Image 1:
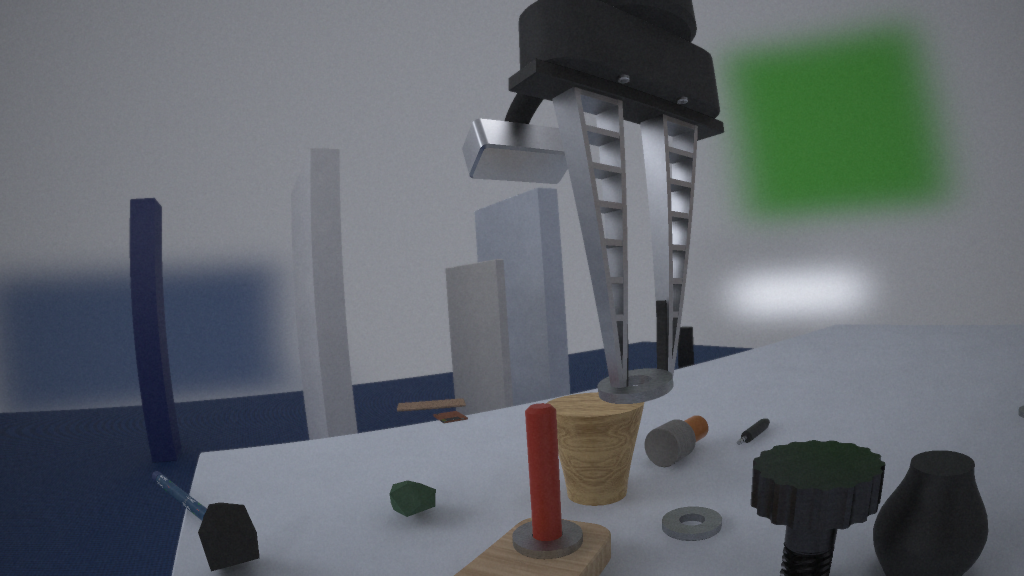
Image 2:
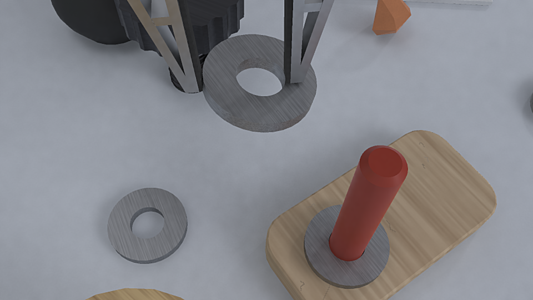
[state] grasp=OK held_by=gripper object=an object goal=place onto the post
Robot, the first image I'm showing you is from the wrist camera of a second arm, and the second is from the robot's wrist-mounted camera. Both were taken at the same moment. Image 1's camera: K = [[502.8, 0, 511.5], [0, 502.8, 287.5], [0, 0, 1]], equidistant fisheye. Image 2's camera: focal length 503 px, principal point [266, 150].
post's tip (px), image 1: [540, 405]
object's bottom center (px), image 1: [636, 390]
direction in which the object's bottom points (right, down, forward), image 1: [0.18, 0.98, 0.09]
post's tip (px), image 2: [385, 162]
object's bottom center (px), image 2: [258, 86]
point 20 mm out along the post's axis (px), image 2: [407, 116]
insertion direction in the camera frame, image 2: [-0.03, 0.51, 0.86]
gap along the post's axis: 4 mm
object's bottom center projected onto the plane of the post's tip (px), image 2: [257, 95]
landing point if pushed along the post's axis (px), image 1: [636, 400]

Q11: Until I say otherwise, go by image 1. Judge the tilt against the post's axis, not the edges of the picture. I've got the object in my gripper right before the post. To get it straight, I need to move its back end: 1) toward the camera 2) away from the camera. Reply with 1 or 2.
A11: 2

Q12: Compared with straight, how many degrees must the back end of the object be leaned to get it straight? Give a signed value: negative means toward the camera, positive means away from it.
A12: +6°

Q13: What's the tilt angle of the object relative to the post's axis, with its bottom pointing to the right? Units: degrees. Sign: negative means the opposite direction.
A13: 6

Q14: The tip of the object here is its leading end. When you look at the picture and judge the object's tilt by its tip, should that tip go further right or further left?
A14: The tip should go further left.

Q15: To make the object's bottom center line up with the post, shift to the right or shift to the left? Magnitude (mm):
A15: left, 38 mm

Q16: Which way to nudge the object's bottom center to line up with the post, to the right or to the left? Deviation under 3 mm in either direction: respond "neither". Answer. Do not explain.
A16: left

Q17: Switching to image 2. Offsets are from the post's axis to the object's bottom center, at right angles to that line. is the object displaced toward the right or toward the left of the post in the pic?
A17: toward the left
